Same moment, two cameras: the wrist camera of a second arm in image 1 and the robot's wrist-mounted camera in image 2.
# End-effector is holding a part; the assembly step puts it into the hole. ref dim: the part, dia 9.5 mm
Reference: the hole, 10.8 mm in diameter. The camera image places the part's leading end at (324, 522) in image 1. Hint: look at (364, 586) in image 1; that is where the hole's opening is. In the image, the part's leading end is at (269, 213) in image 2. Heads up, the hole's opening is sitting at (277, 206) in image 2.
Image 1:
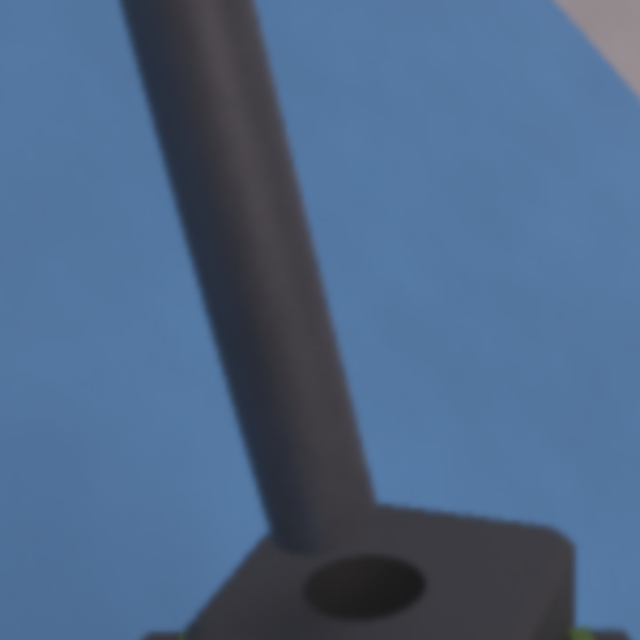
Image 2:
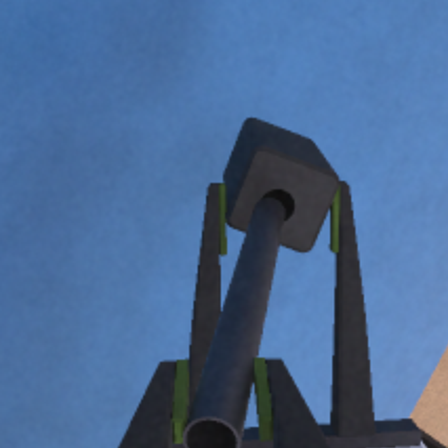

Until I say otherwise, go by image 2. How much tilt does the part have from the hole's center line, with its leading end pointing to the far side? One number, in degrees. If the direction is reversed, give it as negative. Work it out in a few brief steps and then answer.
Leading end at (269, 213)
50 mm back along its center line: (251, 281)
If it were straight, that would be at (283, 269)
The difference has a component of 3.3 px to the far side
At about 4.02 px/mm, that's 3.3 / 4.02 = 0.8 mm
Its rear end leans asin(0.8 / 50) = 1° that way, so its leading end points to the near side
=> -1
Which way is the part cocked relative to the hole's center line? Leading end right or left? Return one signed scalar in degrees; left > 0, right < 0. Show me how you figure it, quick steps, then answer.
Leading end at (269, 213)
50 mm back along its center line: (251, 281)
If it were straight, that would be at (283, 269)
The difference has a component of 34.0 px left
At about 4.28 px/mm, that's 34.0 / 4.28 = 7.9 mm
Its rear end leans asin(7.9 / 50) = 9° that way, so its leading end points right
=> -9
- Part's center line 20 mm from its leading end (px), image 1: (268, 312)
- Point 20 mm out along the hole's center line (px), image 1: (349, 375)
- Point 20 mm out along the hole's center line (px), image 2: (282, 224)
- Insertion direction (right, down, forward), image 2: [-0.04, -0.39, 0.92]
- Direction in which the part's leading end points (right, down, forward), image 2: [0.11, -0.44, 0.89]
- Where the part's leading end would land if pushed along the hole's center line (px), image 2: (267, 207)
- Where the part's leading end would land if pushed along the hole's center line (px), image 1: (330, 589)
